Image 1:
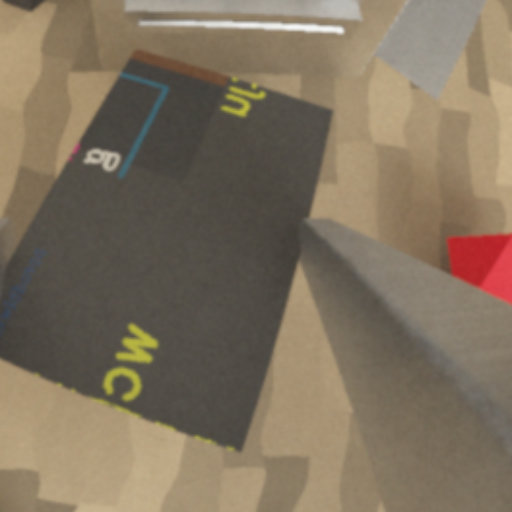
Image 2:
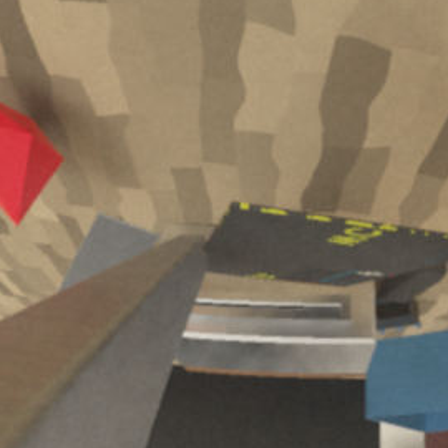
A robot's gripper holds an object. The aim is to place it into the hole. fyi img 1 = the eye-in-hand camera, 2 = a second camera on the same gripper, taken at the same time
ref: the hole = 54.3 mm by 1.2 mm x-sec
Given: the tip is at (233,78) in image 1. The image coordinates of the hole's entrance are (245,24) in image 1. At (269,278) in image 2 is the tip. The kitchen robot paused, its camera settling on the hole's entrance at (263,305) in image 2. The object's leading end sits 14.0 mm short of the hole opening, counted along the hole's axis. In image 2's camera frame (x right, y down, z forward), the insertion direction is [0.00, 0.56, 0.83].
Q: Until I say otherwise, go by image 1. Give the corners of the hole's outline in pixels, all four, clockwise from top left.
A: (145,20), (339,27), (338,30), (145,23)
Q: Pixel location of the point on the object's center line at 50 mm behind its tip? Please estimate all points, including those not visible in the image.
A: (166,237)
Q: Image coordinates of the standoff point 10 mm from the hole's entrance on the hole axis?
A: (248,56)
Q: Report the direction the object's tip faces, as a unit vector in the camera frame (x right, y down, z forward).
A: [0.35, -0.75, 0.57]
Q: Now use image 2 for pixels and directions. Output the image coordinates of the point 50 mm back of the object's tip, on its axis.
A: (319,257)
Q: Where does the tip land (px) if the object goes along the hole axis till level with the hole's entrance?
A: (274,294)
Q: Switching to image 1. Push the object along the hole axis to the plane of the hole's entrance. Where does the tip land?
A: (229,33)
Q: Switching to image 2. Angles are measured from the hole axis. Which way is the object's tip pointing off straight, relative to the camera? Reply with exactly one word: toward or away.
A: away
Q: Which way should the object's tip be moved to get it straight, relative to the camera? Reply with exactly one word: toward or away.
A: toward
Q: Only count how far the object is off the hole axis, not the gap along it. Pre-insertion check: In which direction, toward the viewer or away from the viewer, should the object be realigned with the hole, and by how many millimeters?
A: Toward the viewer, 3.1 mm
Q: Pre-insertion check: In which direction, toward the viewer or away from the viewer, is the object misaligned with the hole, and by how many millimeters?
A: Away from the viewer, 3.1 mm
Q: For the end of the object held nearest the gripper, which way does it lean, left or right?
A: right
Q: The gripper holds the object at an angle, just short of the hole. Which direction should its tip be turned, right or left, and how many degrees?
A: Right, 14 degrees
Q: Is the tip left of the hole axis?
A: no
